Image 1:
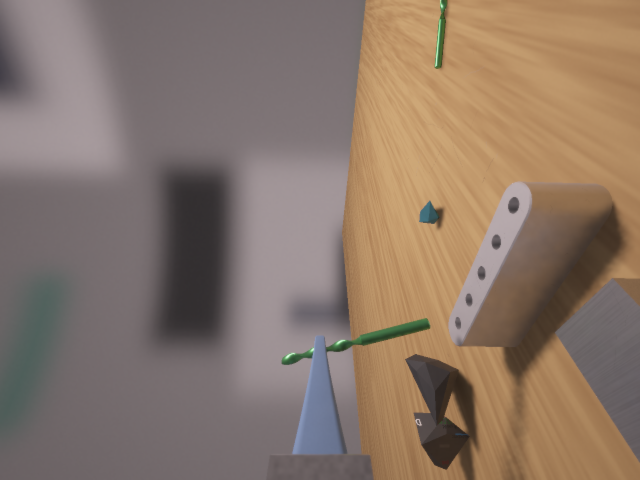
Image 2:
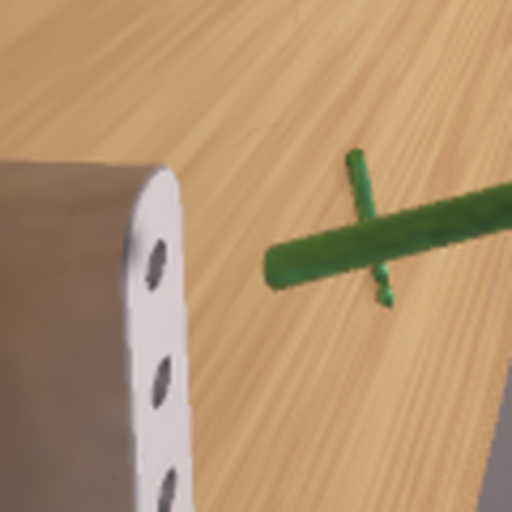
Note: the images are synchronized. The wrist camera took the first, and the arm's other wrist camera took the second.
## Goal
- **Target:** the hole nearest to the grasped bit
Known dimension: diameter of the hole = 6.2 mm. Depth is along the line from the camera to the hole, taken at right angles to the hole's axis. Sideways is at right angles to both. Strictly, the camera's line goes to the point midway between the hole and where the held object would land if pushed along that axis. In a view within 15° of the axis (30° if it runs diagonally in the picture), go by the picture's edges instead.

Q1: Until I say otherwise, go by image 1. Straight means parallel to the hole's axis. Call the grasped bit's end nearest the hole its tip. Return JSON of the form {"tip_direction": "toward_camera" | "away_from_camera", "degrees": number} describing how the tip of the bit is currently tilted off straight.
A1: {"tip_direction": "toward_camera", "degrees": 14}
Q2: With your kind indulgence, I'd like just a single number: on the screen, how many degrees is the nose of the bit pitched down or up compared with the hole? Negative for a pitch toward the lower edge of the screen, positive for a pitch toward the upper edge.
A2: +15°
